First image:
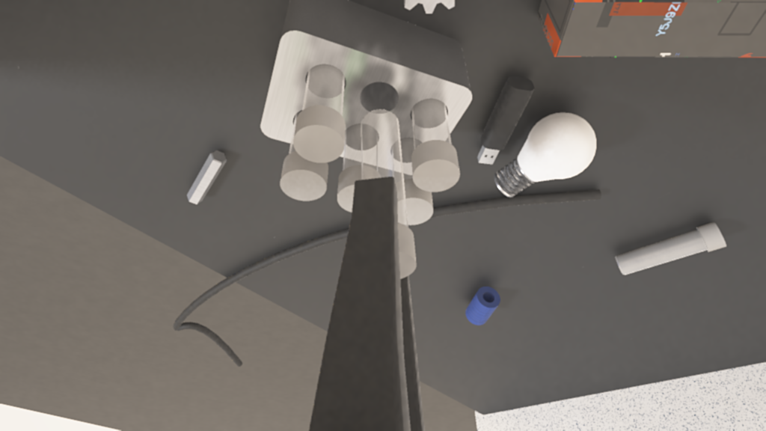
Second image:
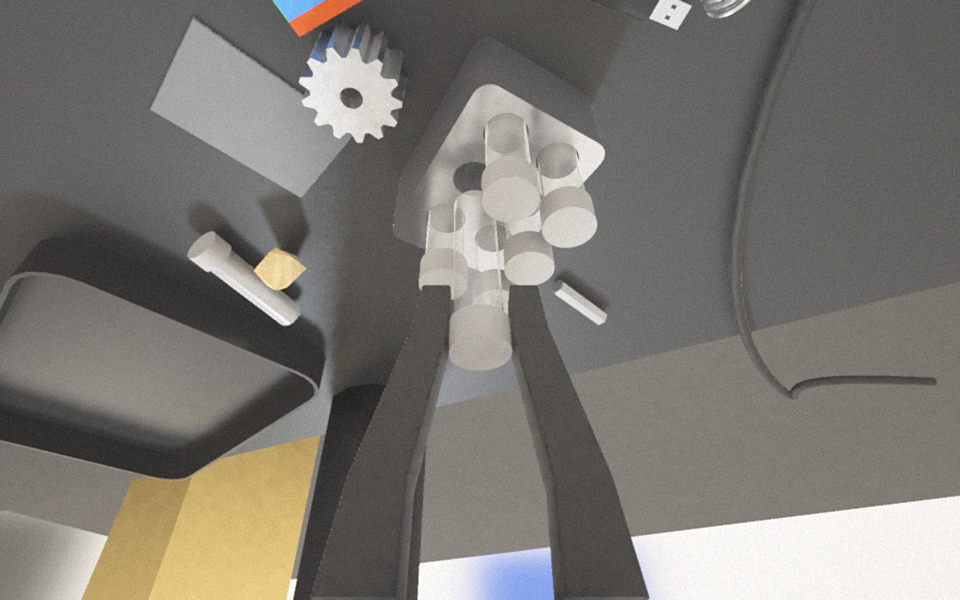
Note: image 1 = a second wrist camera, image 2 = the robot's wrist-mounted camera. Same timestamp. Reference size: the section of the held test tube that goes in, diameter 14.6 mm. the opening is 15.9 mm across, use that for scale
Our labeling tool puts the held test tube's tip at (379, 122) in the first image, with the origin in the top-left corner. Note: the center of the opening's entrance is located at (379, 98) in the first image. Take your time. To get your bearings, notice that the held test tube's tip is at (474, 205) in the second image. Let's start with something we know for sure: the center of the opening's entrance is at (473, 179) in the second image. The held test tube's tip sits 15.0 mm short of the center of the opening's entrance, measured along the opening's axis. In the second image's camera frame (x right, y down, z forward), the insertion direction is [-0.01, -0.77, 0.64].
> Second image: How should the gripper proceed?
It's lined up and straight, so slide it straight in.
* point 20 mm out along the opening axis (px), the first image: (379, 131)
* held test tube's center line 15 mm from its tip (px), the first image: (381, 150)
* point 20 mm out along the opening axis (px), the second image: (473, 214)
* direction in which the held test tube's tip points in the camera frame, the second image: [-0.03, -0.75, 0.66]
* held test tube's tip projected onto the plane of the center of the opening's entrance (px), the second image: (474, 179)
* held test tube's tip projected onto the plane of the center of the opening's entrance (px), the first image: (379, 98)
